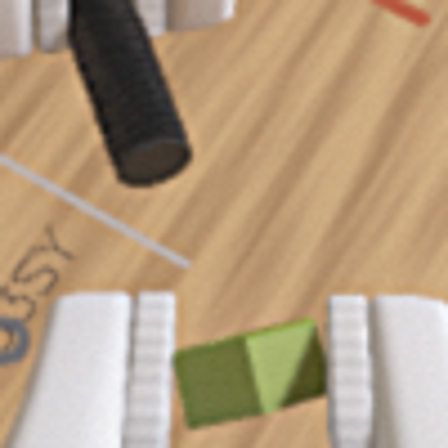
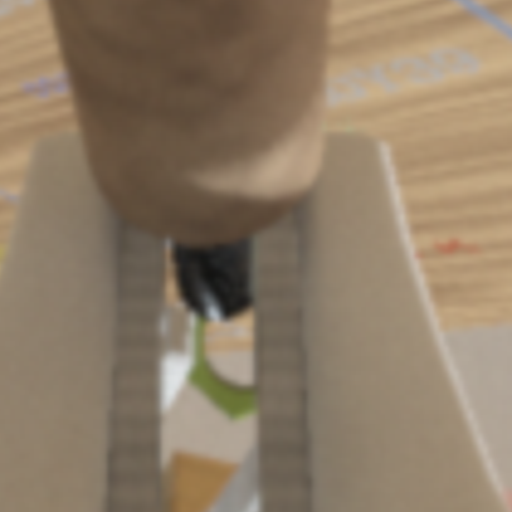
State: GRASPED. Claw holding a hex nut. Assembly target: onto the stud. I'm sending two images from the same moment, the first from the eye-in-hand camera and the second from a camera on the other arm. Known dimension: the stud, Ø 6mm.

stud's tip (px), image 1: (155, 166)
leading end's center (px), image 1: (240, 334)
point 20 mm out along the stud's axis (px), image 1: (249, 421)
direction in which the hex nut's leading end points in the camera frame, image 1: [-0.24, -0.97, 0.10]
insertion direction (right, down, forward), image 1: [-0.35, -0.81, 0.48]
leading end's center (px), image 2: (246, 346)
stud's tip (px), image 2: (219, 281)
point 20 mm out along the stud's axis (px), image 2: (228, 375)
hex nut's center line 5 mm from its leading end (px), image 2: (246, 340)
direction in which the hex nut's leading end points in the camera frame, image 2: [-0.03, -0.17, -0.99]
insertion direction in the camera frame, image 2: [-0.04, -0.56, -0.83]
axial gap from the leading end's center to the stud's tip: 13.9 mm
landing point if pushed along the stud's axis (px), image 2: (241, 278)
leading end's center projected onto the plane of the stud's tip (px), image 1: (175, 163)
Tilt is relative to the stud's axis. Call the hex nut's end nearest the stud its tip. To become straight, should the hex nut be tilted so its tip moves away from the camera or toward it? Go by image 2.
It should be tilted so its tip moves away from the camera.
